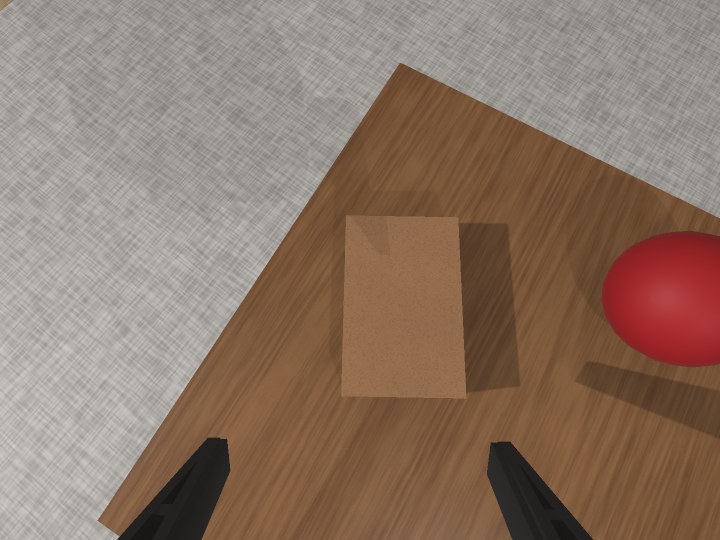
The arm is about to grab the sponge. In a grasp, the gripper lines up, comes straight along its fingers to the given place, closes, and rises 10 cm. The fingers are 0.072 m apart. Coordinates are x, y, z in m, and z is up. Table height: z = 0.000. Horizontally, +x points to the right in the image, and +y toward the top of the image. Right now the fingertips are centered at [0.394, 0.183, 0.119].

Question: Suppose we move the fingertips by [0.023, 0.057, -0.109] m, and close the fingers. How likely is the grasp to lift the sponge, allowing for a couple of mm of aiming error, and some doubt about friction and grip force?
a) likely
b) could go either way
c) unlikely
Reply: a
